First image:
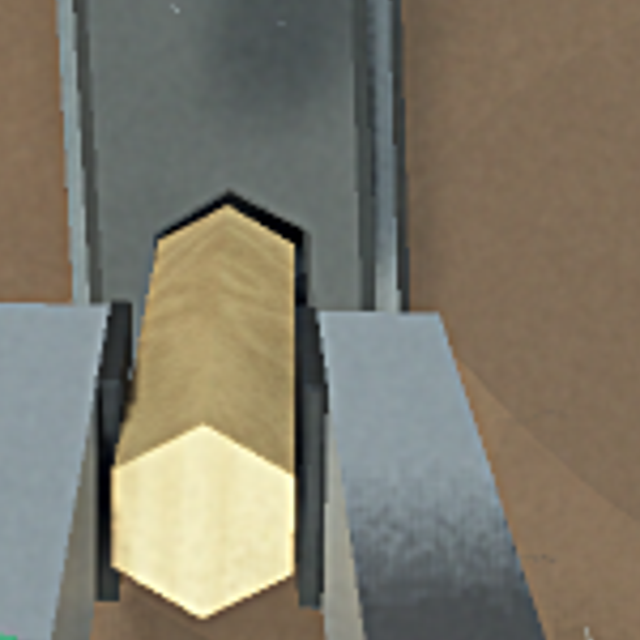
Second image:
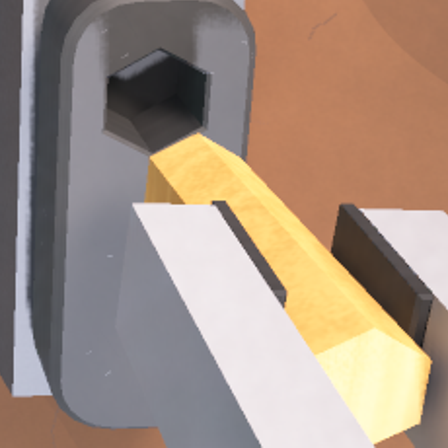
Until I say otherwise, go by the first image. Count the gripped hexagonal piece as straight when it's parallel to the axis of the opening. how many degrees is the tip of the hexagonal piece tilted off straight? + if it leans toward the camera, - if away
+2°
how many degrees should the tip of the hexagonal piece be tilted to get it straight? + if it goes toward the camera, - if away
-2°
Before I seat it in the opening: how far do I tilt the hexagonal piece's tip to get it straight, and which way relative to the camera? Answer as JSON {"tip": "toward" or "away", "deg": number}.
{"tip": "away", "deg": 2}
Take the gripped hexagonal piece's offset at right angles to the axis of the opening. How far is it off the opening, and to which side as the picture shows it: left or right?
0.6 mm to the left
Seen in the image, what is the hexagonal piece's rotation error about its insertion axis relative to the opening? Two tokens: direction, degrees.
clockwise 3
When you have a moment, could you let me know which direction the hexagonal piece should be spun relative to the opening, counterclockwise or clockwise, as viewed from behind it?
Counterclockwise
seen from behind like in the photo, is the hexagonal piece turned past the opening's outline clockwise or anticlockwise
clockwise
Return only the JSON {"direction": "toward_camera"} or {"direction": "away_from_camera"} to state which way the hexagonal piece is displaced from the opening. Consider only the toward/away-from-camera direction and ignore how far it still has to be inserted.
{"direction": "toward_camera"}
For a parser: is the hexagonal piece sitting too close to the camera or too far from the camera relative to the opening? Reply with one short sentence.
It is too close to the camera.
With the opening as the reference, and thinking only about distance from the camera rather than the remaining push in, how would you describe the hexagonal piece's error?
Closer to the camera than the target
